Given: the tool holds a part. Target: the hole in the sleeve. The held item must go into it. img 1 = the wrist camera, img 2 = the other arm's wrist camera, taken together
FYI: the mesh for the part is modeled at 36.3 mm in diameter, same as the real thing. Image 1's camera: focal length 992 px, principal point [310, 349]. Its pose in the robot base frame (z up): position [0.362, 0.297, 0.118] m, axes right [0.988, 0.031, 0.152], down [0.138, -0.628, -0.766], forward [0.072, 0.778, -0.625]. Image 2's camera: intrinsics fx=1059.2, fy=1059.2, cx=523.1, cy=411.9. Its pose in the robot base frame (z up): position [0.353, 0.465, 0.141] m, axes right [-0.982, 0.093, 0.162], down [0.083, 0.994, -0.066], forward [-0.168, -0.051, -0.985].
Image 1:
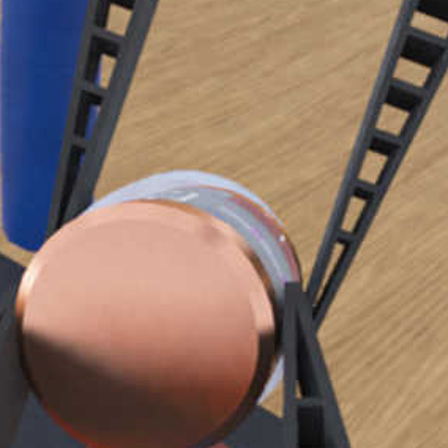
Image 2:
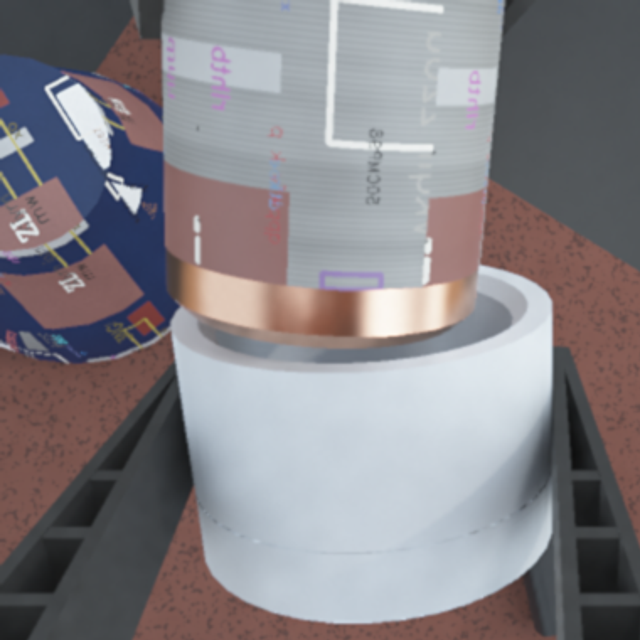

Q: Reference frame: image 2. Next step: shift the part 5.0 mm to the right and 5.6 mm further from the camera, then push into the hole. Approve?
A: Not yet. Tilt the part's back end 7 degrees to the left, pivoting on its leading end. Then make that move, and slide it straight in.
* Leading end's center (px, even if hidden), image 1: [204, 286]
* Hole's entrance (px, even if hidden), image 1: [174, 309]
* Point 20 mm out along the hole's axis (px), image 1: [162, 332]
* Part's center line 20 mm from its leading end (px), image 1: [181, 305]
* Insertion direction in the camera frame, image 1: [-0.04, -0.22, 0.97]
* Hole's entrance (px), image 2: [365, 306]
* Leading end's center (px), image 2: [324, 306]
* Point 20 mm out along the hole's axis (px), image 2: [353, 146]
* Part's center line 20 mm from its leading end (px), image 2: [331, 137]
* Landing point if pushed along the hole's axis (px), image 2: [326, 322]
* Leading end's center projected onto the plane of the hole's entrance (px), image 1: [205, 284]

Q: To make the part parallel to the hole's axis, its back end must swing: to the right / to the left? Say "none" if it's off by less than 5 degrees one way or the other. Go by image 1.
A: Right

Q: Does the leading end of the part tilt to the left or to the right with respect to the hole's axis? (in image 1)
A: Right
